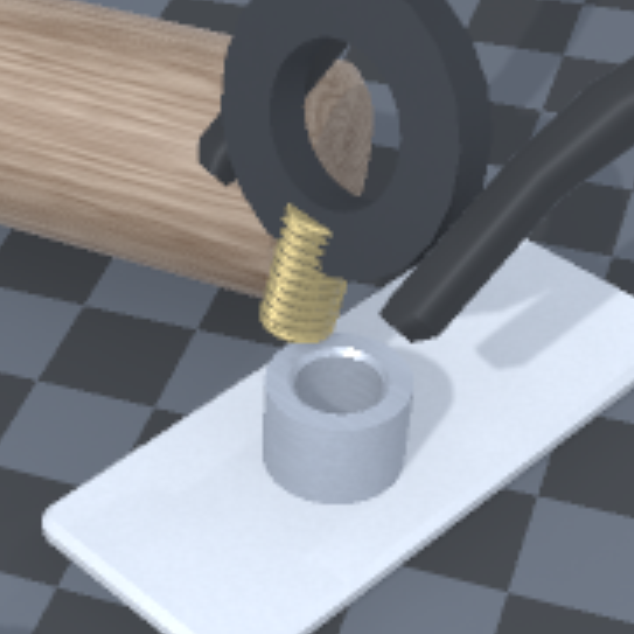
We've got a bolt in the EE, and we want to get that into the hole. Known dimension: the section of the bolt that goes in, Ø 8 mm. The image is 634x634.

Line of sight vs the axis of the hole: 49°
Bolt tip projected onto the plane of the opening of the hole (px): (295, 335)
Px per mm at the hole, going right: 10.0
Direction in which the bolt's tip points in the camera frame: [-0.13, 0.72, 0.68]

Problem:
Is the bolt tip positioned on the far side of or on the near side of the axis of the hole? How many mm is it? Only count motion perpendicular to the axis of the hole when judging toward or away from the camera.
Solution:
Far side, 6.6 mm

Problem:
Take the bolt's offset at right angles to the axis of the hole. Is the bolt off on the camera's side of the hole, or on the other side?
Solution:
the other side
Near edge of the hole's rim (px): (337, 410)
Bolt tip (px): (296, 323)
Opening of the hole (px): (339, 380)

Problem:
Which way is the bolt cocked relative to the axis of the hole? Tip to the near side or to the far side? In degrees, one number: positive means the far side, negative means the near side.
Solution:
-6

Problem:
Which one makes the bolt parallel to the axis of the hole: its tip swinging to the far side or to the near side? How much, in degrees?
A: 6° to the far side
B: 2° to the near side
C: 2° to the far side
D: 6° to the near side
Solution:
A

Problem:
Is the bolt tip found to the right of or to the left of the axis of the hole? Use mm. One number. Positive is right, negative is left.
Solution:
-4.7

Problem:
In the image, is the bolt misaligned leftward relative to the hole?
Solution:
Yes
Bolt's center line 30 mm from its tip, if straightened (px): (310, 62)
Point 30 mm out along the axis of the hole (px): (359, 121)
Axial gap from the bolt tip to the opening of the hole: 1.7 mm
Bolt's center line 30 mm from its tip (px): (368, 51)
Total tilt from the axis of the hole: 12°
